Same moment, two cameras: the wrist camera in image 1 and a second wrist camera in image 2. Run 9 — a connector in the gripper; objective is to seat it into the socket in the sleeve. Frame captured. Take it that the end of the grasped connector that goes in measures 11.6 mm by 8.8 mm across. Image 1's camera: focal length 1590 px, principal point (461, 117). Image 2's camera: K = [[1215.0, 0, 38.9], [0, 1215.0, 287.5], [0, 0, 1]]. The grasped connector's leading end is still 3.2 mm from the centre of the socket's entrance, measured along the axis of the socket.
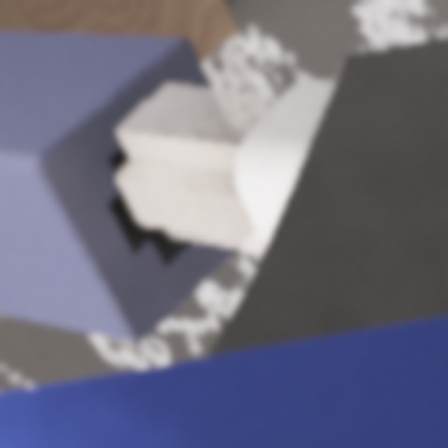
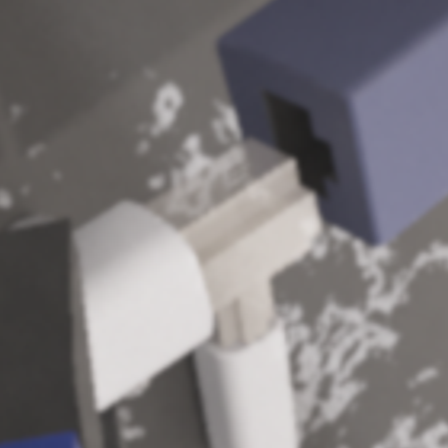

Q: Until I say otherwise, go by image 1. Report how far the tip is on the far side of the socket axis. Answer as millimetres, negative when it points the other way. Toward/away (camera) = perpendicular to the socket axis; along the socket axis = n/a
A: -3.0
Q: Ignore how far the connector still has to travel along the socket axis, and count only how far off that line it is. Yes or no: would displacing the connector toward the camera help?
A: No
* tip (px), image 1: (166, 160)
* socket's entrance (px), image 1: (164, 189)
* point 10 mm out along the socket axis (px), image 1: (242, 199)
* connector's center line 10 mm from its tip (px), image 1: (252, 172)
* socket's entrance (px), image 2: (295, 145)
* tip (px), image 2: (282, 192)
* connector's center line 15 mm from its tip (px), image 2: (169, 266)
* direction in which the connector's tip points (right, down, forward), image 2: [0.82, -0.52, 0.25]
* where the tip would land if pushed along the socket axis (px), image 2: (305, 175)
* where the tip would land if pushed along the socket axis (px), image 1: (142, 157)
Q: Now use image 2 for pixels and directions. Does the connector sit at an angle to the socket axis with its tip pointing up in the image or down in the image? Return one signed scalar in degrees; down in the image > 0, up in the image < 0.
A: +4
